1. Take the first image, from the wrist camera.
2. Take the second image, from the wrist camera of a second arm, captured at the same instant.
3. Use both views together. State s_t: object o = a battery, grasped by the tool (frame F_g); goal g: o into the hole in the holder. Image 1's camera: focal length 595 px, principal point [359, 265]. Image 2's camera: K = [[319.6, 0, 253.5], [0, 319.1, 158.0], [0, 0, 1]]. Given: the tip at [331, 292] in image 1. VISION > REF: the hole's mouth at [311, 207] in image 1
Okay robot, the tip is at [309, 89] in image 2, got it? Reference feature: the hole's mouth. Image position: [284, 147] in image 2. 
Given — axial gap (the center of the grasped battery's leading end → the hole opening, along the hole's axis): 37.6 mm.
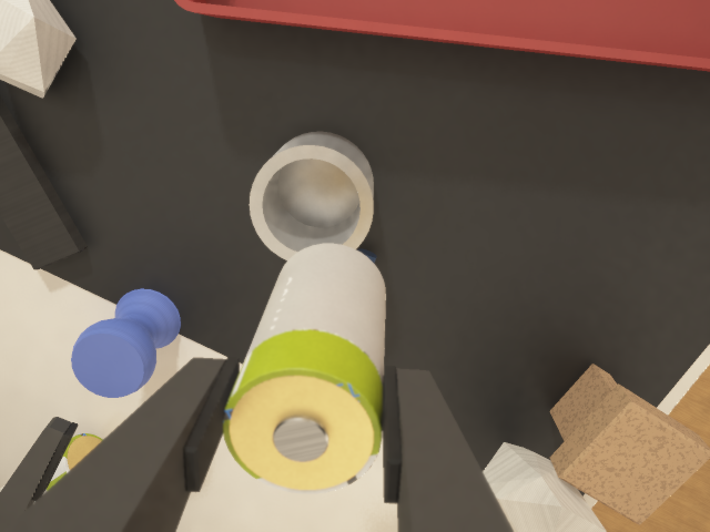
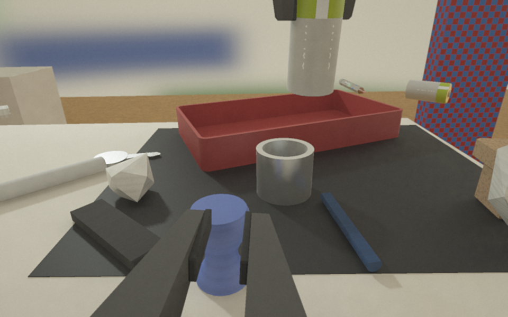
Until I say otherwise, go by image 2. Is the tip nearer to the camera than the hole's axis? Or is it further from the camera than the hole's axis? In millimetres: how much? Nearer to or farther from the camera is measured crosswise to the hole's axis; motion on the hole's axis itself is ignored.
nearer, 4 mm
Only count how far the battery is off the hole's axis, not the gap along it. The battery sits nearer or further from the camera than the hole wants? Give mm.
Nearer, 4 mm.
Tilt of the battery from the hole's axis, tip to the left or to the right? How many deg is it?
left, 2°
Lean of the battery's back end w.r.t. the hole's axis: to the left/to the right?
right
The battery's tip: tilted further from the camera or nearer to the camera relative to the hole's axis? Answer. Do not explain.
further
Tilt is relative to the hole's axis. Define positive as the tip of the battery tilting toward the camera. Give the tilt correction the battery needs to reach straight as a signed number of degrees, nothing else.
5
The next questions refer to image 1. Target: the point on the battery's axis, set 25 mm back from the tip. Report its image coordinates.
[319, 350]
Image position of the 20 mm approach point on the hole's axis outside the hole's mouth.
[303, 226]
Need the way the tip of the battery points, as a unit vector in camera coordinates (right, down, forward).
[0.05, -0.42, 0.91]
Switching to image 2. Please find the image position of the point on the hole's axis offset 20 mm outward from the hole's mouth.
[285, 117]
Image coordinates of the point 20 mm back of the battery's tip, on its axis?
[313, 53]
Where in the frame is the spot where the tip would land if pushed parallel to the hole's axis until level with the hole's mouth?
[306, 151]
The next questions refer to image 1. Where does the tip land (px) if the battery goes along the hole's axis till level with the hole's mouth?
[340, 244]
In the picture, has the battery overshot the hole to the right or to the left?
It has overshot to the right.
